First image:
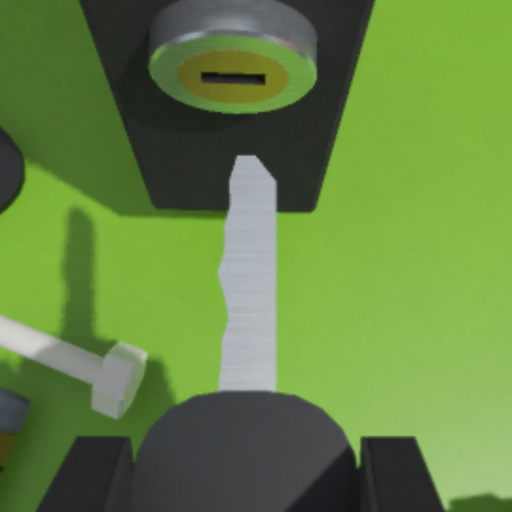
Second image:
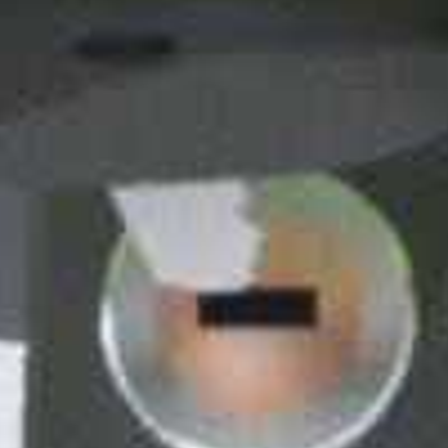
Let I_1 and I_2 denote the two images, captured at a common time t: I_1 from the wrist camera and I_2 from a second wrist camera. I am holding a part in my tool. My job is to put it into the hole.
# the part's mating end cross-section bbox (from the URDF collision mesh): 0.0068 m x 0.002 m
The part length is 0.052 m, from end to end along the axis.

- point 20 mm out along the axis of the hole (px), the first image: [231, 251]
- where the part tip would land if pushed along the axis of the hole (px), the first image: [247, 80]
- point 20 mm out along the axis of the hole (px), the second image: [239, 241]
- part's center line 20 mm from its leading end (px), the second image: [190, 188]

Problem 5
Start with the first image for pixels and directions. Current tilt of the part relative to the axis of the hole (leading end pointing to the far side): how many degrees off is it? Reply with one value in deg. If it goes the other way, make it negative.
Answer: -0.8
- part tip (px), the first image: [246, 158]
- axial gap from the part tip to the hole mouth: 9 mm
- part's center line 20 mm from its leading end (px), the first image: [246, 332]

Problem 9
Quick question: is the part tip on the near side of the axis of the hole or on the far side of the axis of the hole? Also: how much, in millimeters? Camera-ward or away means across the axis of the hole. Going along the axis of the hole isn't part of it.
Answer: 0 mm

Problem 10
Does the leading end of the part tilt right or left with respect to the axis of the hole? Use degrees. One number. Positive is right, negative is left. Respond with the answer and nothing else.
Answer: -0.7
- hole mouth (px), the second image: [258, 308]
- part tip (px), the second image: [221, 272]
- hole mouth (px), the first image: [233, 78]
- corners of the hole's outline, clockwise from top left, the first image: [200, 71], [266, 73], [265, 84], [201, 82]
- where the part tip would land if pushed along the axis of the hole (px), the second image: [231, 300]

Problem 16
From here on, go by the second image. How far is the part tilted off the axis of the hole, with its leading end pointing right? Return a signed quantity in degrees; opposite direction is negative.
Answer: 0.7
